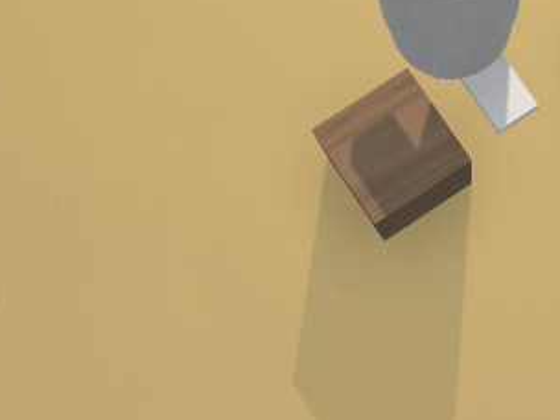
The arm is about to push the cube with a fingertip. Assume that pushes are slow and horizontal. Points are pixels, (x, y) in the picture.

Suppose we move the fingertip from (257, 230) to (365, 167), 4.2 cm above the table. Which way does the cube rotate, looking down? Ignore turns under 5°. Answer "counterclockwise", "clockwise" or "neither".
neither
